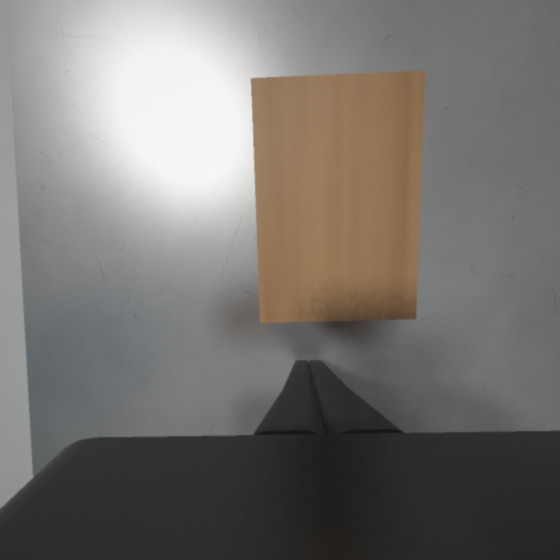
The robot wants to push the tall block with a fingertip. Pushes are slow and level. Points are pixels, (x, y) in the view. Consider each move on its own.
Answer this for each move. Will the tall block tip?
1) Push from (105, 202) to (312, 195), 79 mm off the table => Yes
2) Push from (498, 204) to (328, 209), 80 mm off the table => Yes
